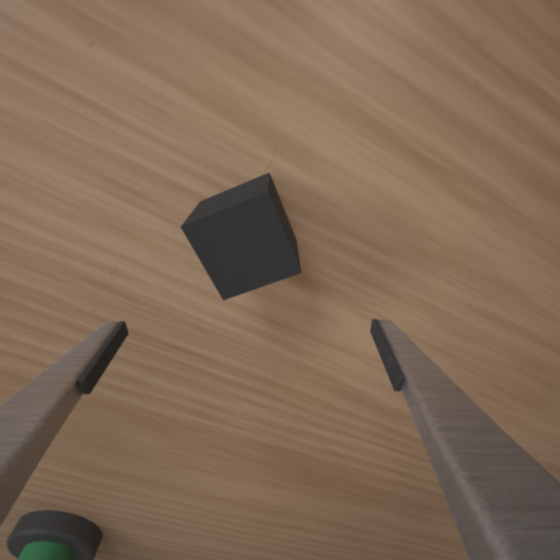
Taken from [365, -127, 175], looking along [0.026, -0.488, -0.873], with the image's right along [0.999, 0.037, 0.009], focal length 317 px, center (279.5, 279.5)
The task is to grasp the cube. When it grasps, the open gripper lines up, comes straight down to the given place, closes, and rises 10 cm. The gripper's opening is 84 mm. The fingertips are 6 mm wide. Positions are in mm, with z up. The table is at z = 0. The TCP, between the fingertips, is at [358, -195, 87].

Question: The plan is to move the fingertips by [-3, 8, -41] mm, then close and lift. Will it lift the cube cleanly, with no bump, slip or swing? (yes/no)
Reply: no

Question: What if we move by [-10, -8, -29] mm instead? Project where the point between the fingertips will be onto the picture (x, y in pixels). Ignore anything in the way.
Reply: [232, 298]

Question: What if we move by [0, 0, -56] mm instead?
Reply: [257, 257]

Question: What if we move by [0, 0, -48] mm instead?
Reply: [257, 263]

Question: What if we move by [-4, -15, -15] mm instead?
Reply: [242, 331]

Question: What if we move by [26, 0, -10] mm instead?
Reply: [321, 311]

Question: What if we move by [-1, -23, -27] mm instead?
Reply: [251, 329]

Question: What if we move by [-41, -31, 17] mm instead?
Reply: [128, 425]
